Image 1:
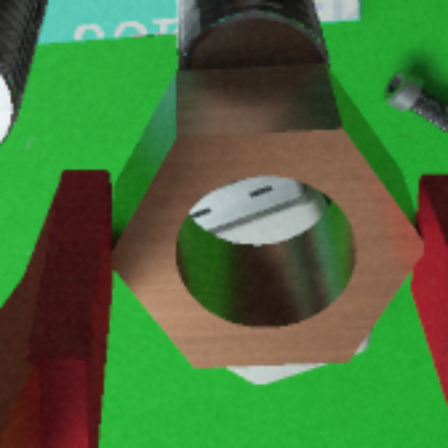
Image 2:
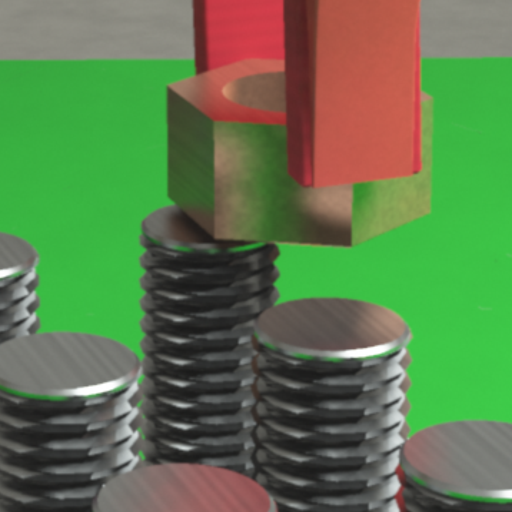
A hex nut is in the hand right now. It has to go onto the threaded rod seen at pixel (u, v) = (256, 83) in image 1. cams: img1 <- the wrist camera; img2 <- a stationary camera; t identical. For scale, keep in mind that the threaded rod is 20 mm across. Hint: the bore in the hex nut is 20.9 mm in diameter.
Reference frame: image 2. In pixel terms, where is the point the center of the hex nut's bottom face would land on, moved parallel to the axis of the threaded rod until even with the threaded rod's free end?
(296, 213)
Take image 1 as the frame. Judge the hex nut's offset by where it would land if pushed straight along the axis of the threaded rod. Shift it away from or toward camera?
Toward
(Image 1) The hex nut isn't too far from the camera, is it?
Yes, it is.
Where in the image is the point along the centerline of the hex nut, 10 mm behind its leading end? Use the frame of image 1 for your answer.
(261, 220)
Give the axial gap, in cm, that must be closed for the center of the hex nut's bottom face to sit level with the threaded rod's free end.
0.10 cm
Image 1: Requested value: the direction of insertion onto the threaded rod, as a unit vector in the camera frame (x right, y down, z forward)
[0.05, -0.35, 0.93]
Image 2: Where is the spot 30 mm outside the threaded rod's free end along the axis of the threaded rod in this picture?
(209, 16)
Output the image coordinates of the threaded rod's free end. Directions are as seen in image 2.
(209, 222)
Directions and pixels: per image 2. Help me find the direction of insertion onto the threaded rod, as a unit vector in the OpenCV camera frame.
[0.03, 0.97, 0.24]
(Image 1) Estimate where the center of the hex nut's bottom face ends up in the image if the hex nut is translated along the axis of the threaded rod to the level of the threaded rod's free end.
(255, 172)
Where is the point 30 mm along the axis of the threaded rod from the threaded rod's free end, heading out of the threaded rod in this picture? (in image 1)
(274, 216)
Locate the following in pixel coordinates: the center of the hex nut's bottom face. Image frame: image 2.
(296, 206)
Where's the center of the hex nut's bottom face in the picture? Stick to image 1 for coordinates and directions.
(256, 176)
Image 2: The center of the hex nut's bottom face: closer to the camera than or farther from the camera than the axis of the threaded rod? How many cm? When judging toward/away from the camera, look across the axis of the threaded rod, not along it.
0.43 cm farther
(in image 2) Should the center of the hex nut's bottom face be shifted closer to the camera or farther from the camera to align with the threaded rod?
closer
